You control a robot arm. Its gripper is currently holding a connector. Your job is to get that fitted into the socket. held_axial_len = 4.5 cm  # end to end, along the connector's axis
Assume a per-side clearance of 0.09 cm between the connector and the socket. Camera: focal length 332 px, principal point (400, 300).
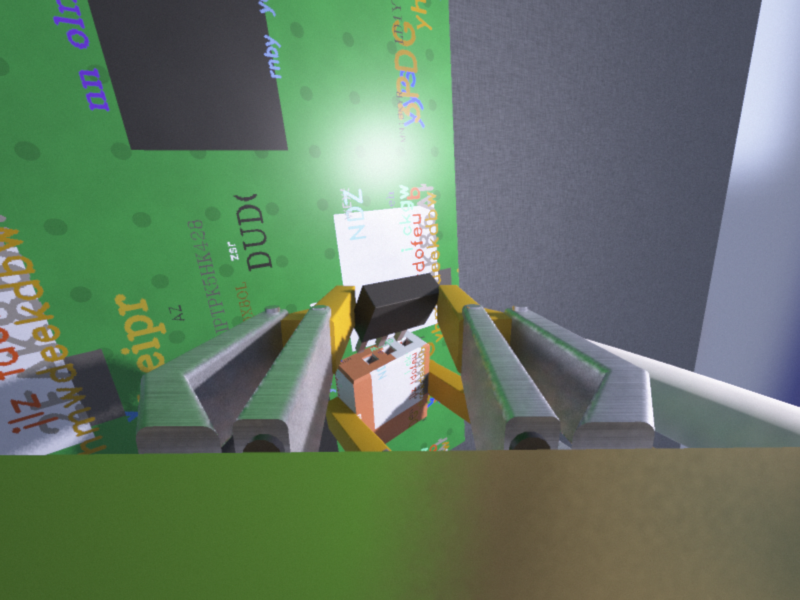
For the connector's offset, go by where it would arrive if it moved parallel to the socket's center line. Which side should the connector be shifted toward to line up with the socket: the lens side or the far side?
the far side
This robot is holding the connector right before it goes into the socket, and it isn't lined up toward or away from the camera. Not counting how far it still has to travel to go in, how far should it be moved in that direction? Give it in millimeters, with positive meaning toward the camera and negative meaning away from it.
-1.6 mm
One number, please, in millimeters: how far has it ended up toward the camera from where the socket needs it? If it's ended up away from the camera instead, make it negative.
+1.6 mm
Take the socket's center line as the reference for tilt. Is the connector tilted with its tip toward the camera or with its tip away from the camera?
It's tilted 20° with its tip away from the camera.
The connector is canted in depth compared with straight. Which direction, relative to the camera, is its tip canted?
Away from the camera
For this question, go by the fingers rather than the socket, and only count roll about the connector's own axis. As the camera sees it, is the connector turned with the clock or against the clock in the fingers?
against
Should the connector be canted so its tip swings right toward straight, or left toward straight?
Right
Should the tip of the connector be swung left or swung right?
It should be swung right.
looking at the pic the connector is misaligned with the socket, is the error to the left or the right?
to the left
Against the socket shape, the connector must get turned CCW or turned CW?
CCW
